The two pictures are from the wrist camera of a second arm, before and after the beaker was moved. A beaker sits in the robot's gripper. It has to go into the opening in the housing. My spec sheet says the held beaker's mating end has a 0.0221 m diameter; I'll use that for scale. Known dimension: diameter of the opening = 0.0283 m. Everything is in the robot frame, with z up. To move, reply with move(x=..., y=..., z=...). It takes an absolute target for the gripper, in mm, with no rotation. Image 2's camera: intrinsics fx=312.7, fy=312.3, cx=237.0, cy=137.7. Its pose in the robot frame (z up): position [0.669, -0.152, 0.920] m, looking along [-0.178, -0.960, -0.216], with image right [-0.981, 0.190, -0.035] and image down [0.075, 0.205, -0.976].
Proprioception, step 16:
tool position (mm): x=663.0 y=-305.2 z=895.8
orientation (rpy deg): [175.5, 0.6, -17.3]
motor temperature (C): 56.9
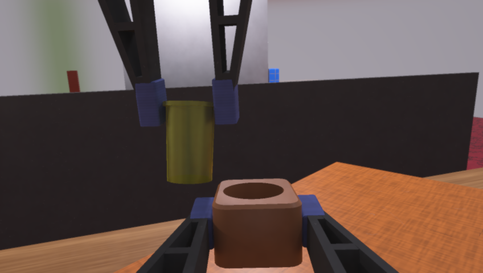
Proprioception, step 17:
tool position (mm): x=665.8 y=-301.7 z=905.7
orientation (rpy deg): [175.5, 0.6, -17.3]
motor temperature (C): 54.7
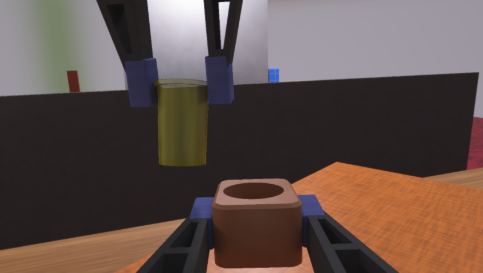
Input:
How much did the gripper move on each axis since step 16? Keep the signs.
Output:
x=2.8 y=3.5 z=9.9
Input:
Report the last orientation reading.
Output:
[175.5, 0.6, -17.3]
